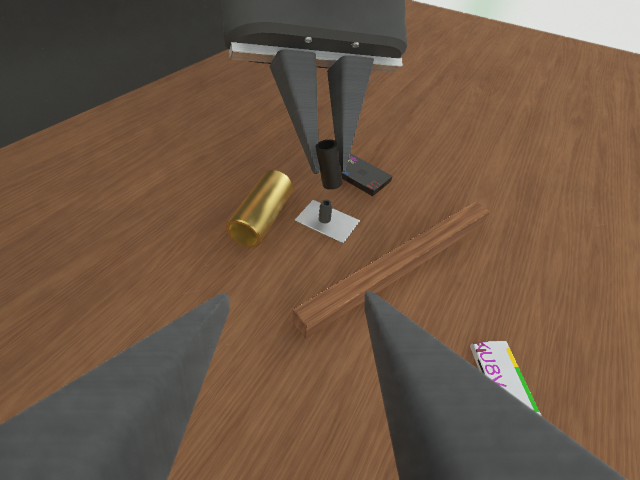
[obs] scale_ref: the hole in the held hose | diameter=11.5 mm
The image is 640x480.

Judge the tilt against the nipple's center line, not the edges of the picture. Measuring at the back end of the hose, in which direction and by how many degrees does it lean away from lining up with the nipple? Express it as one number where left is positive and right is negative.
+13°
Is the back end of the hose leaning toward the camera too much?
No
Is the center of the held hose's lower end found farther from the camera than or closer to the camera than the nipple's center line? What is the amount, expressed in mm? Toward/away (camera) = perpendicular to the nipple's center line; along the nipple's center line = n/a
closer, 6.2 mm
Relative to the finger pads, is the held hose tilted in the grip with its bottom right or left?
right
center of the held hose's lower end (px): [332, 183]
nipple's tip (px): [326, 203]
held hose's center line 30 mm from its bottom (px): [326, 148]
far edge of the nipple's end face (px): [326, 199]
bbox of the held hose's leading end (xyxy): [322, 178, 342, 189]
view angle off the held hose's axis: 55°
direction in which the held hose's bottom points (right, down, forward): [0.16, 0.71, 0.68]
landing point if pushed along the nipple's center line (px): [329, 208]
